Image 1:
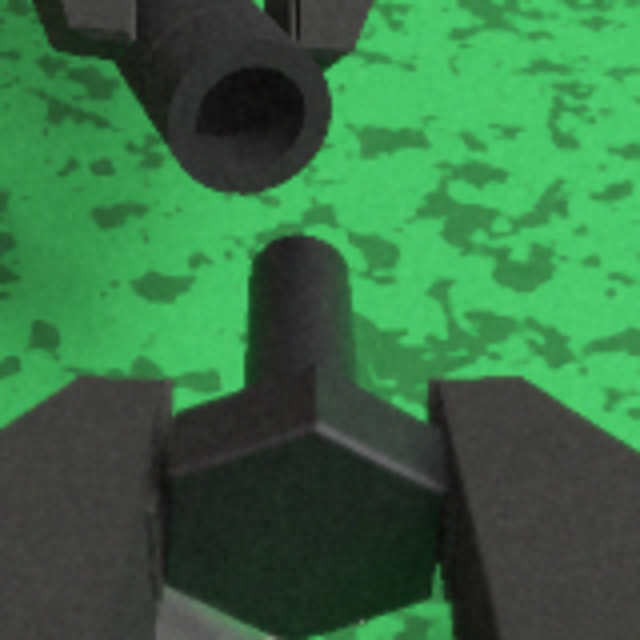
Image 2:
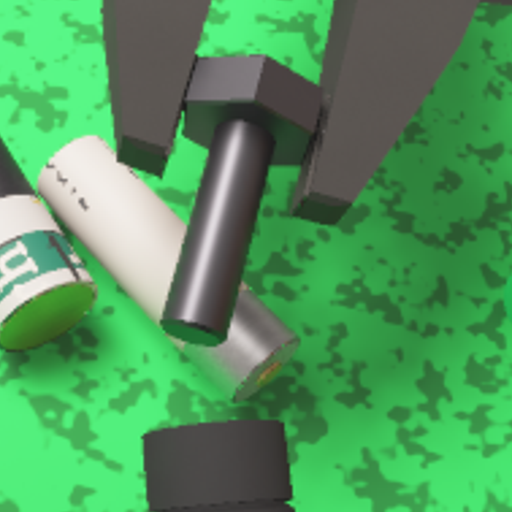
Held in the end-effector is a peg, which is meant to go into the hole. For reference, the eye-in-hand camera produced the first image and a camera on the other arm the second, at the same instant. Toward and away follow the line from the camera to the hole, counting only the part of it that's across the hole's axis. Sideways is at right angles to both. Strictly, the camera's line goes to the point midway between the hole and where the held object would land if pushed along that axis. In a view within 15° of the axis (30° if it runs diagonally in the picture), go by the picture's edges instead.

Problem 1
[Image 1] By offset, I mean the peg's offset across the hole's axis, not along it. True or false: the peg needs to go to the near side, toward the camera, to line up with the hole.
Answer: True
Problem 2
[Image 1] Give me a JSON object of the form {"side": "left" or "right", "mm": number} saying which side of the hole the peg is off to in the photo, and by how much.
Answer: {"side": "left", "mm": 7.0}
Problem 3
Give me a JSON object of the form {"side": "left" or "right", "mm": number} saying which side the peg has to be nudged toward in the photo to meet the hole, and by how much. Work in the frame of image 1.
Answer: {"side": "right", "mm": 7.0}
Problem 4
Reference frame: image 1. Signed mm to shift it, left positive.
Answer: -7.0 mm
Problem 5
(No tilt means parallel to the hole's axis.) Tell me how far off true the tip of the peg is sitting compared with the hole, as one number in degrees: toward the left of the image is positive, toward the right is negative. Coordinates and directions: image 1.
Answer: -16.7°
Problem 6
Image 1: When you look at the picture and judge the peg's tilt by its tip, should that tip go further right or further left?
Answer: The tip should go further left.
